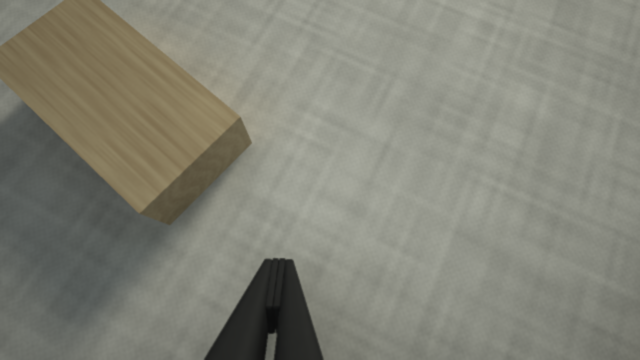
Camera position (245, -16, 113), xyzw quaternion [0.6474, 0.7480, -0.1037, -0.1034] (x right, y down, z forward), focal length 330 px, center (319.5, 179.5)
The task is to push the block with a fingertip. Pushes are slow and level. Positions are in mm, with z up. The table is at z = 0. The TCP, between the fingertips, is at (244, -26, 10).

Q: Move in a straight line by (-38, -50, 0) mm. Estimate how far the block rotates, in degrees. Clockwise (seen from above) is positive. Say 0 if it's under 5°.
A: 0

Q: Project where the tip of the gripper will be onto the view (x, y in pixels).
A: (153, 133)

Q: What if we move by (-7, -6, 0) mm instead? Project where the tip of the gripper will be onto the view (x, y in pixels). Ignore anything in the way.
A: (264, 243)

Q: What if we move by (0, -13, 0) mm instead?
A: (239, 265)

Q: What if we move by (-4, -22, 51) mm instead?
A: (118, 220)

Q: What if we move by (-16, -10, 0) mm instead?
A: (258, 215)
